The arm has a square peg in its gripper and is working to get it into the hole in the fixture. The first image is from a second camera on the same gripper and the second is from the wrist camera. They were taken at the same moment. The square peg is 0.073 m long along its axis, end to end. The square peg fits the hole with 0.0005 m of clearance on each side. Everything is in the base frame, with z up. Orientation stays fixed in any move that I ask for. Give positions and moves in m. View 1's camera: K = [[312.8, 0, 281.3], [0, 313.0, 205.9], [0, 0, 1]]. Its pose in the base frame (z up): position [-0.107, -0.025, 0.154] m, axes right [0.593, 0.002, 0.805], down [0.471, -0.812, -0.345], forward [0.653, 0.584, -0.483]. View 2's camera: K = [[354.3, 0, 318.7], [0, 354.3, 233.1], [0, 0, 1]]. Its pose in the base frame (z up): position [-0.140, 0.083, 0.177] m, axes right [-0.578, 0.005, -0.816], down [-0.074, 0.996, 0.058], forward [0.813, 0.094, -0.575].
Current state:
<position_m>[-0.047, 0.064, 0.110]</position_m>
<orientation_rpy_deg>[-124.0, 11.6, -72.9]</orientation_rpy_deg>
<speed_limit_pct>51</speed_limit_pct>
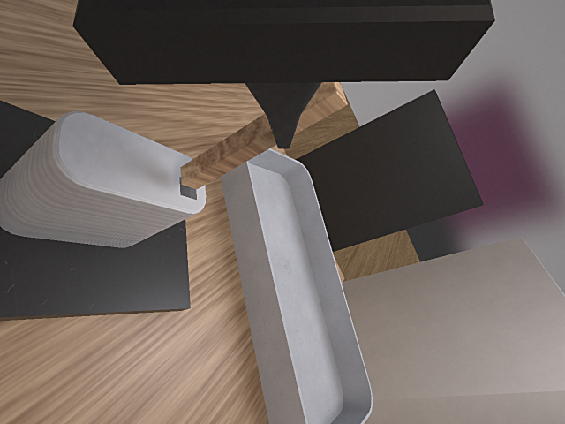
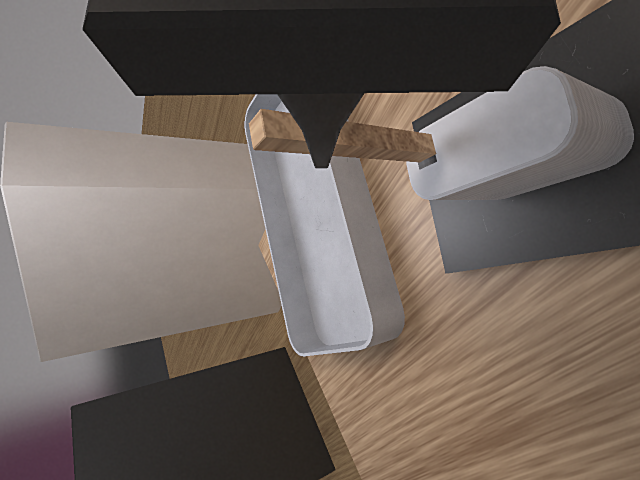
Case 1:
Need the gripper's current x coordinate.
-0.047 m

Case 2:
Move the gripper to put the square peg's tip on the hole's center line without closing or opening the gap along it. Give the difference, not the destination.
[0.005, 0.002, 0.000]
